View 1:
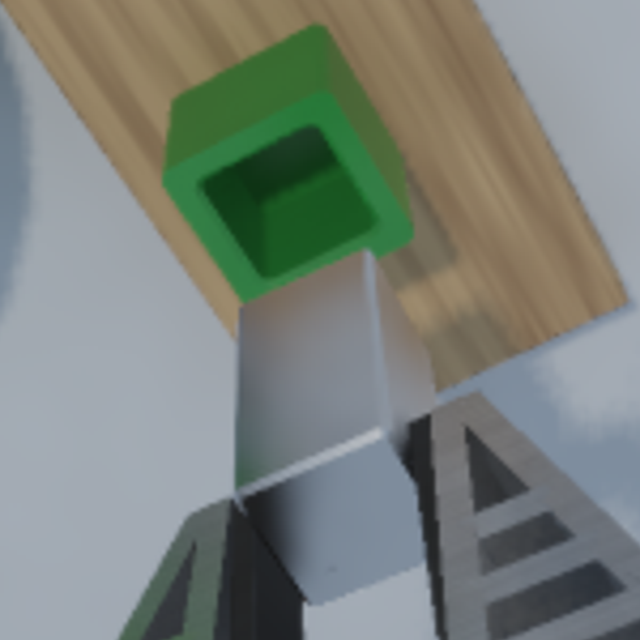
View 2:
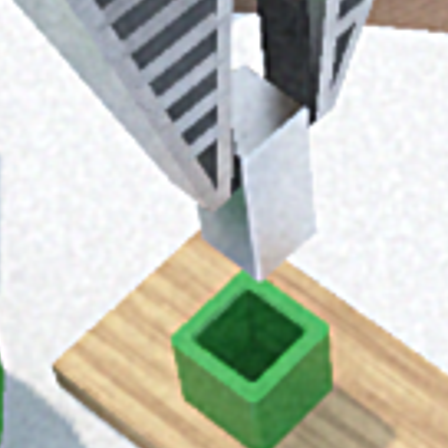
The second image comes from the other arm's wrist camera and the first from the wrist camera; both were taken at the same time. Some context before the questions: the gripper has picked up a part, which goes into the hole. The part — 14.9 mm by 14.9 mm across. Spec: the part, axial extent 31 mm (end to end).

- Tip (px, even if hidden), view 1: [334, 331]
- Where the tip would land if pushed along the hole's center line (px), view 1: [325, 203]
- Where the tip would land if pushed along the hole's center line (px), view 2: [270, 324]
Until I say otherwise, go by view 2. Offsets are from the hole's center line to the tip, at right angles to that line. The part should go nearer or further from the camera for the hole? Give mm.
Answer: Nearer, 1 mm.
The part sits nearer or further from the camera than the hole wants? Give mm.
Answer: Further, 1 mm.
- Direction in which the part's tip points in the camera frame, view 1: [-0.08, -0.53, 0.84]
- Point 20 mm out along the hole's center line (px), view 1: [292, 297]
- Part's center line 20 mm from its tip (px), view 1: [342, 447]
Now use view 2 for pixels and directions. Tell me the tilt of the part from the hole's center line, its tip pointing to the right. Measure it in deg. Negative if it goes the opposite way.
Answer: 1
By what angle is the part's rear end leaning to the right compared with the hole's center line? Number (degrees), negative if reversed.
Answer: -1
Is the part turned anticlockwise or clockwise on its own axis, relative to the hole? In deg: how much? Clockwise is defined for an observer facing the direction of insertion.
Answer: 2° clockwise
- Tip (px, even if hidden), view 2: [259, 235]
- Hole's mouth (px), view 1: [289, 207]
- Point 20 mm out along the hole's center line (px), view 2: [241, 270]
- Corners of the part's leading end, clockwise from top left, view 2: [204, 238], [258, 191], [315, 232], [260, 281]
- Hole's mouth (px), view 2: [249, 333]
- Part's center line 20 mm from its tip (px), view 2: [249, 158]
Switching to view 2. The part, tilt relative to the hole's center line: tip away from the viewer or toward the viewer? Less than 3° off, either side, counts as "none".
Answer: none
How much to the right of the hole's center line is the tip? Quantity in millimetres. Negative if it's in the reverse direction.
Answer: 4
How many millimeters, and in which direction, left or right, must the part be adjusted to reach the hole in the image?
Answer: 4 mm, left
